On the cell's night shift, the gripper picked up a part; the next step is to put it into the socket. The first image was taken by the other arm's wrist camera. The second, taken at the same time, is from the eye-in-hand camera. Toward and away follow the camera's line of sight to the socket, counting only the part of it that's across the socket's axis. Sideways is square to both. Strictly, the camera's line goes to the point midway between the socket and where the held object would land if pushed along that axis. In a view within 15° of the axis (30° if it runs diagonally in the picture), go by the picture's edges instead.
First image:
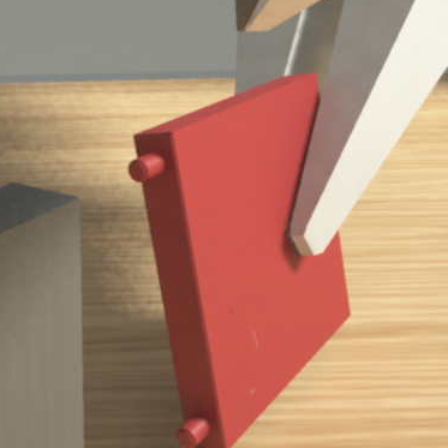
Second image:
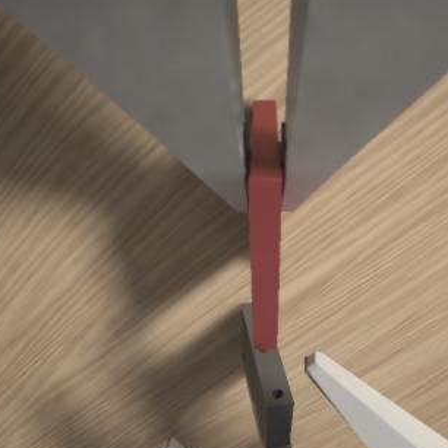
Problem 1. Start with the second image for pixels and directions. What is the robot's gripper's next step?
Roll the part 12° counterclockwise, as seen from its rear end. Then guide it straight in.
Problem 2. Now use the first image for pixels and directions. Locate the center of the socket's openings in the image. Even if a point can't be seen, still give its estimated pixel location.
(50, 388)
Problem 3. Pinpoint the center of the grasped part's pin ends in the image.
(160, 309)
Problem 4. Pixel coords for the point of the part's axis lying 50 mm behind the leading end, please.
(281, 222)
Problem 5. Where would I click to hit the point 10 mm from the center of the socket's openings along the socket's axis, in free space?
(92, 359)
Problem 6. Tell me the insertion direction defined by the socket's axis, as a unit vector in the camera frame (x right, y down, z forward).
[-0.61, 0.24, -0.76]
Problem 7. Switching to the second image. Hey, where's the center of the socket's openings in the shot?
(265, 348)
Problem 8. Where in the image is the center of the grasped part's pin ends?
(265, 301)
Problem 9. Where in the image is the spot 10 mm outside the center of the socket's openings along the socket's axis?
(265, 334)
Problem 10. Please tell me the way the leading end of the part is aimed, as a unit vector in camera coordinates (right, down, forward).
[0.01, 0.74, 0.68]
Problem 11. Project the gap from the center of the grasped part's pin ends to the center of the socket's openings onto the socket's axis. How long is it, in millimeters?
30.0 mm
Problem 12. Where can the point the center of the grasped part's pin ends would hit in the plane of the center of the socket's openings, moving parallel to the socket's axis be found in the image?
(265, 348)
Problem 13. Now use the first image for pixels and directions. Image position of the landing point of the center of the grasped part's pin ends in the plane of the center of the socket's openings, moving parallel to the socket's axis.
(51, 389)
